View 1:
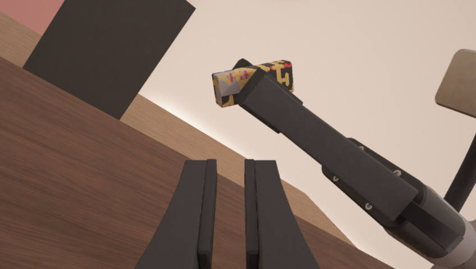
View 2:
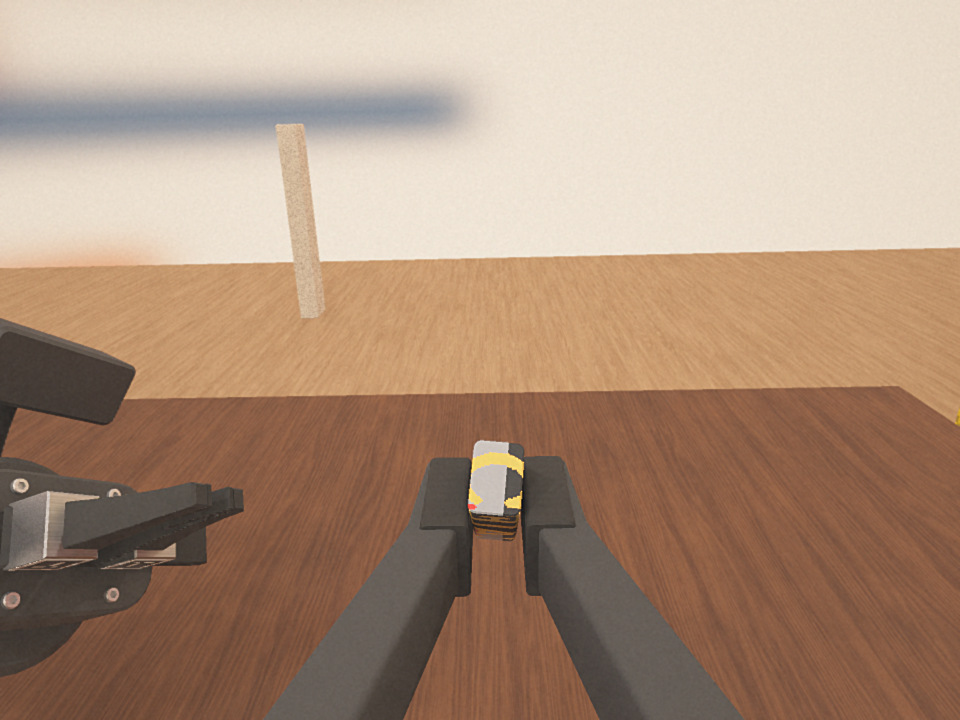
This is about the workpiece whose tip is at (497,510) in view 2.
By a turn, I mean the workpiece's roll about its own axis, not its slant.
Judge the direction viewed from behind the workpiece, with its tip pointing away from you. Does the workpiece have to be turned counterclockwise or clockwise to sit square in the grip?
Counterclockwise
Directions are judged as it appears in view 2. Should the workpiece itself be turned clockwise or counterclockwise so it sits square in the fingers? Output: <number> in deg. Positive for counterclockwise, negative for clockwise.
6
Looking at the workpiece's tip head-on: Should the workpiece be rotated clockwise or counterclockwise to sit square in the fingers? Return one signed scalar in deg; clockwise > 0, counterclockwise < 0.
6
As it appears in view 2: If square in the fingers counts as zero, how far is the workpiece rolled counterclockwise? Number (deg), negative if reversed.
-6
